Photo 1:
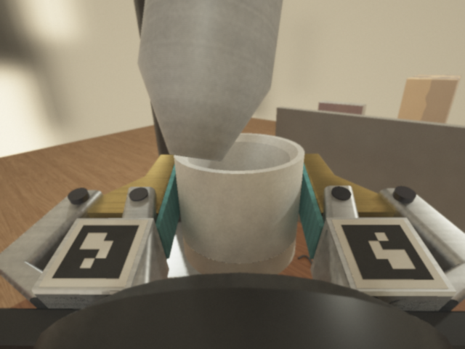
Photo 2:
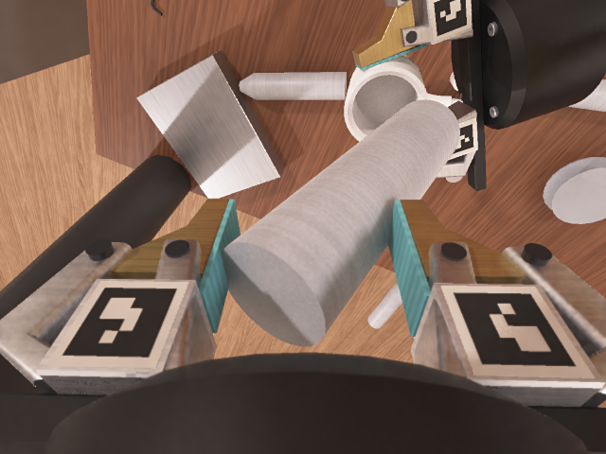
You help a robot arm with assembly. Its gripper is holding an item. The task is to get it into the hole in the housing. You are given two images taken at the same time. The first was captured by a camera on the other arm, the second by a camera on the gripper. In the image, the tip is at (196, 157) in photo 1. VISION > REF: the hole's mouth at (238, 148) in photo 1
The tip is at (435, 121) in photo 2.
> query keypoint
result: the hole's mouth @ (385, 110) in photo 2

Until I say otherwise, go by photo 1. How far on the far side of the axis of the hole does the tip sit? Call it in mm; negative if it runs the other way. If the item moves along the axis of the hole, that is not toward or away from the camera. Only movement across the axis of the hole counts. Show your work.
Photo 1: tip at (196, 157), hole at (238, 148)
Photo 2: tip at (435, 121), hole at (385, 110)
Let g be the gap along the axis, d the offset away from photo 1's camera, and s the offset to the right in photo 1
s ≈ -10.4 mm
In photo 1 it looks -1.8 mm out along the axis: 0.95 g + 0.3 d + 0.02 s = -1.8
In photo 2 it looks 21.0 mm across the axis (right is positive): -0.97 d - 0.24 s = 21.0
Solving: g = 4.3 mm, d = -19.1 mm
So: -19.1

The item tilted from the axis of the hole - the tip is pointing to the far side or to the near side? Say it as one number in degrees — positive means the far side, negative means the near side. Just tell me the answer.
-21

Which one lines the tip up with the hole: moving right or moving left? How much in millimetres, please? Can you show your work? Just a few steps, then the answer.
Tip at (196, 157), hole at (238, 148)
Gap along the axis ≈ 4.3 mm
Pushed straight in, it lands at (197, 176)
Its miss has a component of 41.4 px left
Scale that way ≈ 3.99 px/mm
Offset = 41.4 / 3.99 = 10.4 mm
So: right, 10.4 mm

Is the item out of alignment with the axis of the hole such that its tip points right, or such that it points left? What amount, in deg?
left, 10°

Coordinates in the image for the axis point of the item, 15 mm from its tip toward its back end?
(205, 86)

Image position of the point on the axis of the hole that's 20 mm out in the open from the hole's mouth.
(238, 73)

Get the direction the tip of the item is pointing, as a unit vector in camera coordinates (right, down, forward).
[-0.13, 0.99, 0.02]

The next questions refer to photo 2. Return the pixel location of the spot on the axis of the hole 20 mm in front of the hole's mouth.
(385, 128)

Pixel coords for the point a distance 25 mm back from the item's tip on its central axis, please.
(416, 142)

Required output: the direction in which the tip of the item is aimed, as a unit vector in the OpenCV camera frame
[0.55, -0.52, 0.65]

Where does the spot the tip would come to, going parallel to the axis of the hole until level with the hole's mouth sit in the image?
(434, 118)

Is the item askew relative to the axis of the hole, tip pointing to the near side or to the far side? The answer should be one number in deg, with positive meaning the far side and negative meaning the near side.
9

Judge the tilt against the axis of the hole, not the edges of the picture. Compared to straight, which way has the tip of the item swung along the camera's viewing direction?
Away from the camera
